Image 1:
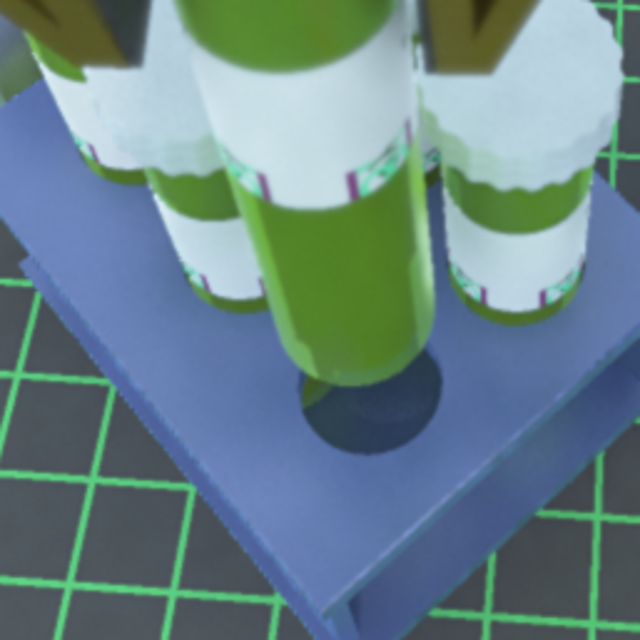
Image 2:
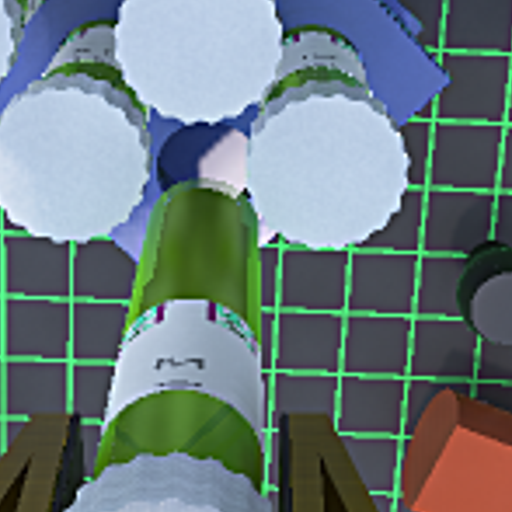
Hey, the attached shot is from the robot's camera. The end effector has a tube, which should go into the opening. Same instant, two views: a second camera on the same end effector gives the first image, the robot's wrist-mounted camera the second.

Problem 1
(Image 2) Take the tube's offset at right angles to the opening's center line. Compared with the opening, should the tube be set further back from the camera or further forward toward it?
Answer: Further forward
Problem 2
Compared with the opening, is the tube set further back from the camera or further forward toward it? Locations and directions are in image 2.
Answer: Further back
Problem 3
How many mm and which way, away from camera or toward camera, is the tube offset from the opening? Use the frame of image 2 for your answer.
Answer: 1.0 mm away from the camera.
